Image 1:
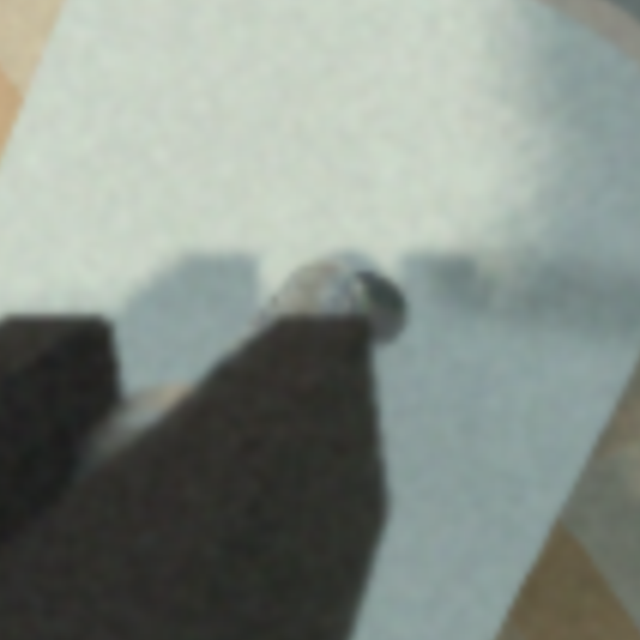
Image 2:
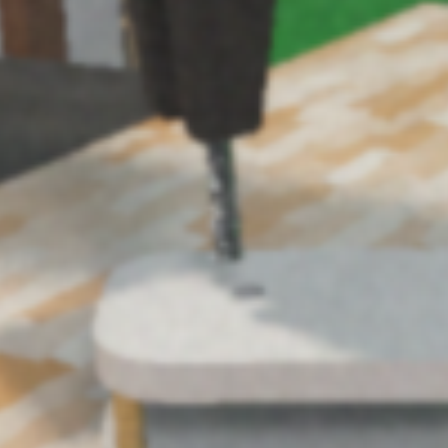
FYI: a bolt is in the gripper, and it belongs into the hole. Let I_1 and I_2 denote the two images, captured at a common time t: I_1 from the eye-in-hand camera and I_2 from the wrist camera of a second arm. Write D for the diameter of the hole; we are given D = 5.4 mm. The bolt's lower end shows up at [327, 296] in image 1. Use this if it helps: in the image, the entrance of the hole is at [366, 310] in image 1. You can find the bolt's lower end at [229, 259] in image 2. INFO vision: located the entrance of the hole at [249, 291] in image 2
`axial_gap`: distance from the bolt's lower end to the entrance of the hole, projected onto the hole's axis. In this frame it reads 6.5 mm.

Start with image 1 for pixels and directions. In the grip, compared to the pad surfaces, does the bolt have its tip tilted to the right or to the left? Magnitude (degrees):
Unclear from this view: somewhere between 25° left and 9° right. A closer look or another angle would help.
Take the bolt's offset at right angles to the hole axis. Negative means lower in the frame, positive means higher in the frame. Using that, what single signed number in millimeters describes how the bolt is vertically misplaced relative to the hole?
+3.4 mm
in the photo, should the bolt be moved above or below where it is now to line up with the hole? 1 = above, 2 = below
2
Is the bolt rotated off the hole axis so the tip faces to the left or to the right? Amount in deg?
Unclear from this view: somewhere between 26° left and 9° right. I'd look again from closer, or from another side.
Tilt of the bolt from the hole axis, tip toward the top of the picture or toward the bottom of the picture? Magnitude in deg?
Unclear from this view: probably between 5° up and 33° down. I'd look again from closer, or from another side.
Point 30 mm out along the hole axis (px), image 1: [200, 519]
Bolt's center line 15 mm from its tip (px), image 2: [221, 171]
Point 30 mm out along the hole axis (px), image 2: [244, 115]
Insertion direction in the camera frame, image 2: [0.03, 0.91, 0.41]
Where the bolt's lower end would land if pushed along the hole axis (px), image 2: [230, 296]
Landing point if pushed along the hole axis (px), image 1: [358, 260]
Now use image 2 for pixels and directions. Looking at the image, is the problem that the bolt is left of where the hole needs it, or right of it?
It's left of it.
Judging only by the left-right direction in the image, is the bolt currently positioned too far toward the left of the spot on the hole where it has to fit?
Yes
